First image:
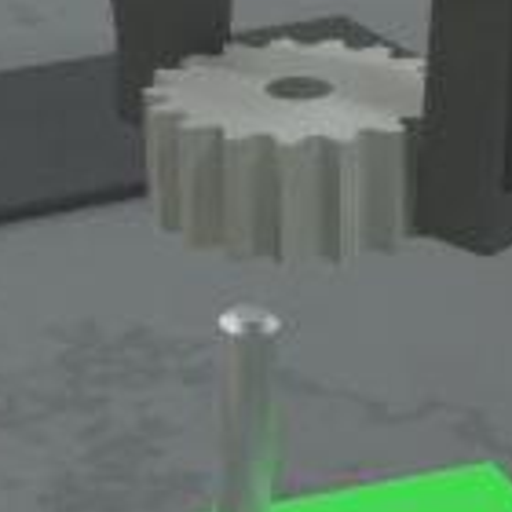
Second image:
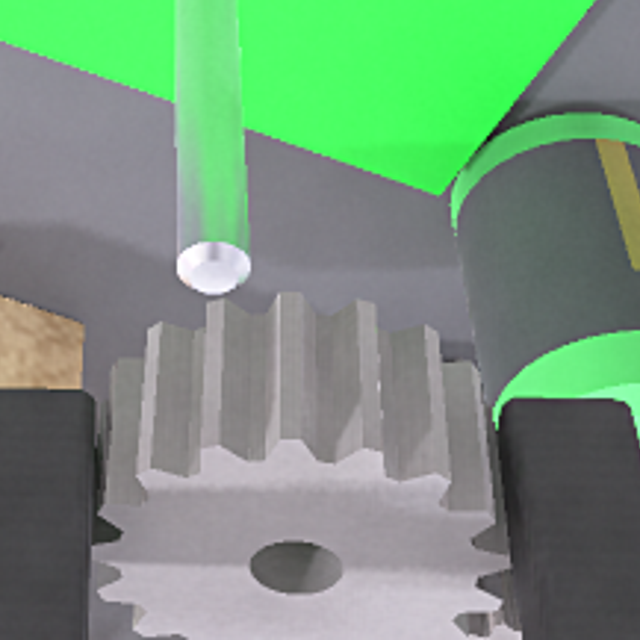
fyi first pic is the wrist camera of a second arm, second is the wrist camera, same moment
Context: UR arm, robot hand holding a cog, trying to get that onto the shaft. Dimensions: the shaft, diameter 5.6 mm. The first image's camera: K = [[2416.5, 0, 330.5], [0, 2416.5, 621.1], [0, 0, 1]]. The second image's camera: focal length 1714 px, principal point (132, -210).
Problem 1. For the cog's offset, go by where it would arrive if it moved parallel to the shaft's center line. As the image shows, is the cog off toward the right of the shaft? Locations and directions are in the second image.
Yes
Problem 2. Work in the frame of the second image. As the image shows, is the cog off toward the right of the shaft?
Yes
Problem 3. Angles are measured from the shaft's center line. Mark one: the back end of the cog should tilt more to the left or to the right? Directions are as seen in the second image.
right
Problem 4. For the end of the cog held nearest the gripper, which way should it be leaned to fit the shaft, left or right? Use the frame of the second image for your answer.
right
